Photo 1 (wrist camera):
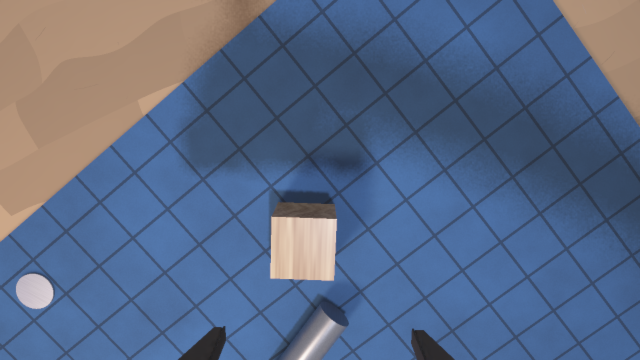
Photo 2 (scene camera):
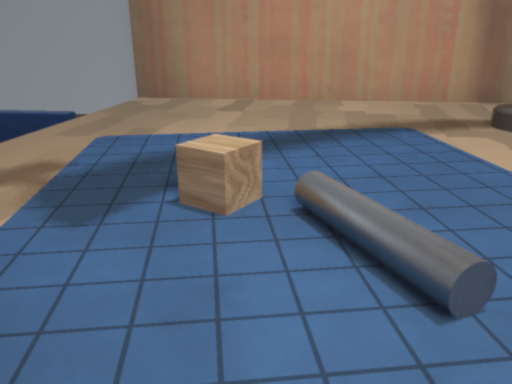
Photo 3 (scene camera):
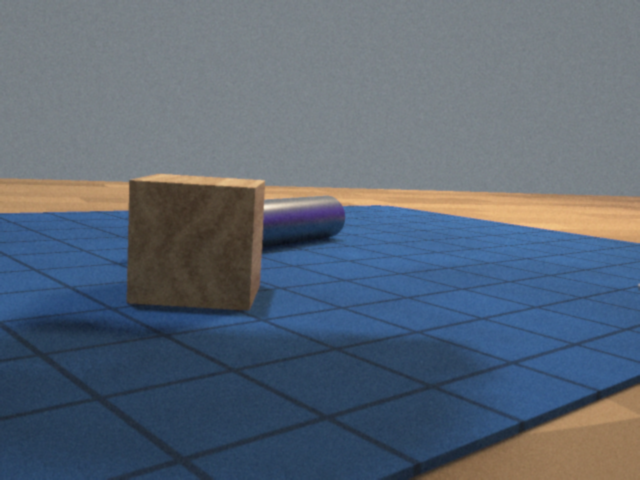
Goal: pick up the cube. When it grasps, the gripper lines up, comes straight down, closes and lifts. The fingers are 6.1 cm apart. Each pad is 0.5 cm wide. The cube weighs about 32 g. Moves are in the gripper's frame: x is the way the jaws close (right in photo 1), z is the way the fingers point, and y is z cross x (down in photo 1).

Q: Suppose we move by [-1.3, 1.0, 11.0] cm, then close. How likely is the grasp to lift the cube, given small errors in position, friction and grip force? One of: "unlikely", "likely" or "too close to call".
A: too close to call
